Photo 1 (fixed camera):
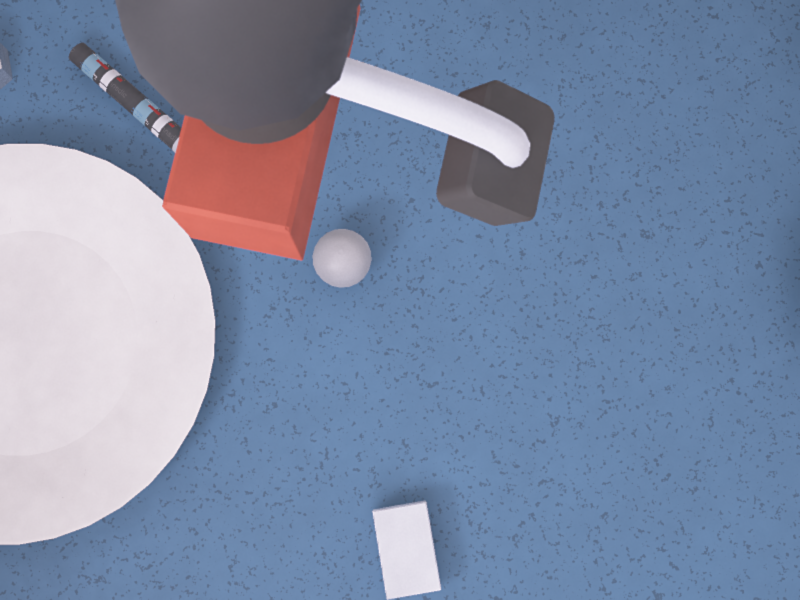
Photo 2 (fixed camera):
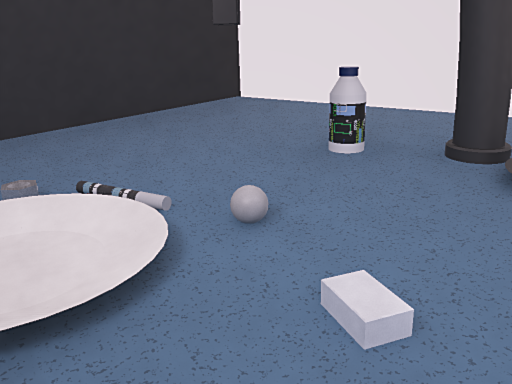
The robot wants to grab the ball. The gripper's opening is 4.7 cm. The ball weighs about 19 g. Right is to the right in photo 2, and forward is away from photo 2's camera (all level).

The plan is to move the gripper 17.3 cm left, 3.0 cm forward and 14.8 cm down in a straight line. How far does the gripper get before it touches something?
All the way
